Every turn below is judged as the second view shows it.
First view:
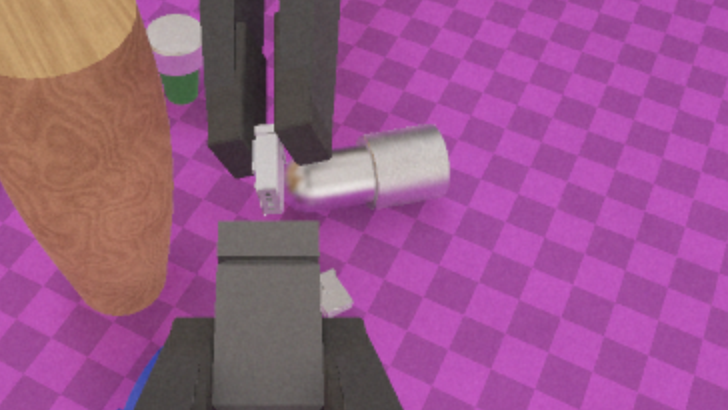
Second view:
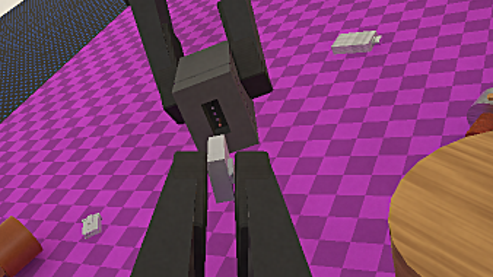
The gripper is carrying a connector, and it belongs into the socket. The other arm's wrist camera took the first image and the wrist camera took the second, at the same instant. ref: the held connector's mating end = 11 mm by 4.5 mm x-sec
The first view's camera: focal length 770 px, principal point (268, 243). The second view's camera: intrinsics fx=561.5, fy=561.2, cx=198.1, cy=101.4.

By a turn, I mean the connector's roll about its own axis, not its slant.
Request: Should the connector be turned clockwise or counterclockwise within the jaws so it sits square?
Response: Clockwise
